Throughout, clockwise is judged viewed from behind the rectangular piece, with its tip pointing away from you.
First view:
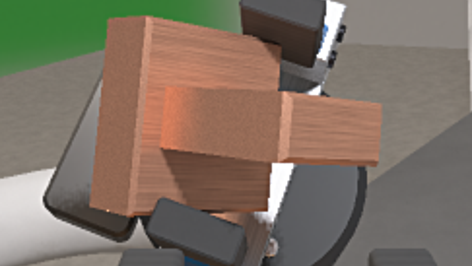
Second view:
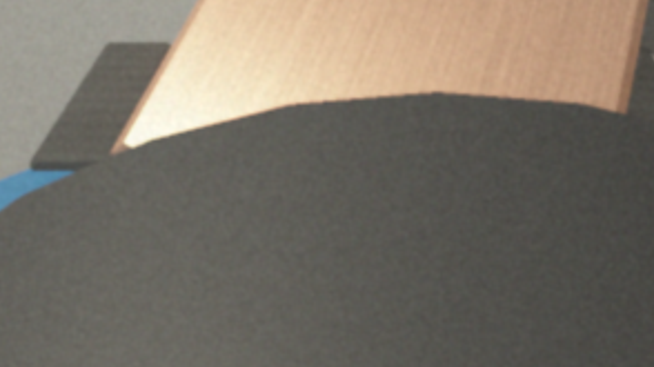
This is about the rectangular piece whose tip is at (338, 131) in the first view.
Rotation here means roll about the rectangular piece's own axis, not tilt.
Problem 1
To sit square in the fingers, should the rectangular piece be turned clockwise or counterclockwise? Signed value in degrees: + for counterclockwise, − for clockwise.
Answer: 22
